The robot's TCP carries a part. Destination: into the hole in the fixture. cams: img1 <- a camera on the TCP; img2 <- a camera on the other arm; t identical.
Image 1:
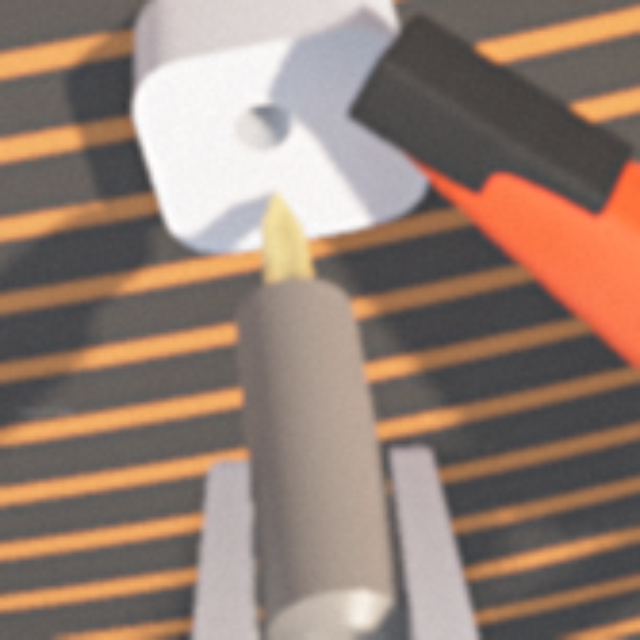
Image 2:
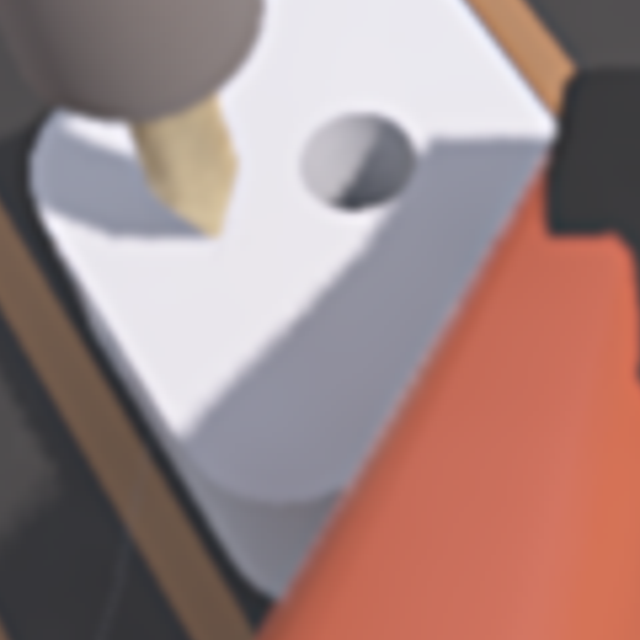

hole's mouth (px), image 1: (263, 128)
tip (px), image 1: (277, 191)
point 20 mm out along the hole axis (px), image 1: (275, 237)
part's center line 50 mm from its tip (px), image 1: (321, 509)
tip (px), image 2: (216, 234)
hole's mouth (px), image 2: (357, 161)
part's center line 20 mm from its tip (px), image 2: (150, 49)
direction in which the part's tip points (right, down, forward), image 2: [0.00, 0.54, 0.84]
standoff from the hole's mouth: 0.2 mm
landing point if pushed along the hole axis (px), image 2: (216, 235)
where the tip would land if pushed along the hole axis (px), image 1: (276, 190)
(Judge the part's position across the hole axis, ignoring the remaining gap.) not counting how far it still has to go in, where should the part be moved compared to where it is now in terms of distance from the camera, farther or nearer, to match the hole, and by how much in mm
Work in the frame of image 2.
farther, 2.1 mm
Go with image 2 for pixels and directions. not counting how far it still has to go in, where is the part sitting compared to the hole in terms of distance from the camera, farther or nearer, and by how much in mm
nearer, 2.1 mm
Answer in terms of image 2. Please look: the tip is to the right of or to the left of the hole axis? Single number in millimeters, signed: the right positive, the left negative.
-8.9
